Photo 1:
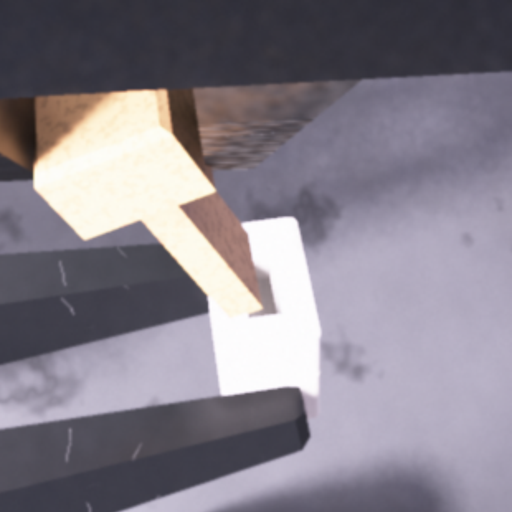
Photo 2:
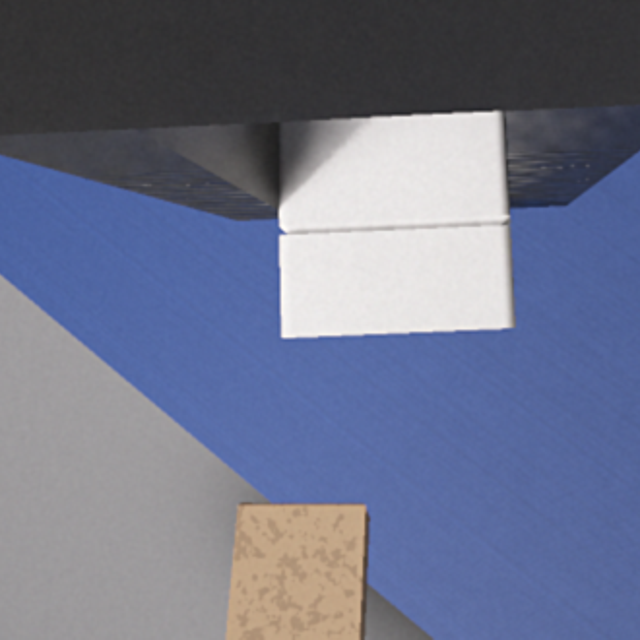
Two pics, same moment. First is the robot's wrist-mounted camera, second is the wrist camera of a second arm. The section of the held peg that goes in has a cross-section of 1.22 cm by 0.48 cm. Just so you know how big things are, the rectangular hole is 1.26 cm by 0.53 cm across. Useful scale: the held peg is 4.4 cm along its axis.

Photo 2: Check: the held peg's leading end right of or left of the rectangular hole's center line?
Left
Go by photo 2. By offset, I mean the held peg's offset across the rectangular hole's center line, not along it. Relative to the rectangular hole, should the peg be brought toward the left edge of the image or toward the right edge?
It should be brought toward the right edge.
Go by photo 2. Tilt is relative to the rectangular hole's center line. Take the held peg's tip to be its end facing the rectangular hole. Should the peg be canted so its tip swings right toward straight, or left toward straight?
Left
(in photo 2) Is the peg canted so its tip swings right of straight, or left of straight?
Right
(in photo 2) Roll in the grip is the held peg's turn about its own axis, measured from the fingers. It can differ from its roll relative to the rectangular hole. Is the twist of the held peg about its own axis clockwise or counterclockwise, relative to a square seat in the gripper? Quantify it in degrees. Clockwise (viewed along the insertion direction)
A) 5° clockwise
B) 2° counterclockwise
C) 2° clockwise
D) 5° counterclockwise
D
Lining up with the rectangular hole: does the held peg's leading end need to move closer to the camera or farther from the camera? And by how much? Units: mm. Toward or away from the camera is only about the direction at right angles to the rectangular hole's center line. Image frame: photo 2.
2.5 mm farther
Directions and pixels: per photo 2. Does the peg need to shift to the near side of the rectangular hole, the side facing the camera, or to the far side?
far
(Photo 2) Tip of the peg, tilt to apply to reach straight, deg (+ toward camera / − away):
20°
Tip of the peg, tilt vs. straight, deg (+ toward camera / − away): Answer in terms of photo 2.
-20°
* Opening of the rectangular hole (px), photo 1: [259, 281]
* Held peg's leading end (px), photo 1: [240, 276]
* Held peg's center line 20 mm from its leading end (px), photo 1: [180, 203]
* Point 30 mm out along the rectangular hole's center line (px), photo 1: [252, 155]
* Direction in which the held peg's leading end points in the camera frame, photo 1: [0.40, 0.61, 0.68]
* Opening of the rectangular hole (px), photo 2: [403, 331]
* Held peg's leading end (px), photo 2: [304, 508]
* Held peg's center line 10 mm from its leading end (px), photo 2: [297, 618]
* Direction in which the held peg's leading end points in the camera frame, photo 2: [0.01, -0.85, 0.52]
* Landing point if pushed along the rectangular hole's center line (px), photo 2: [301, 336]
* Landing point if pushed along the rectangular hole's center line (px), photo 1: [244, 340]
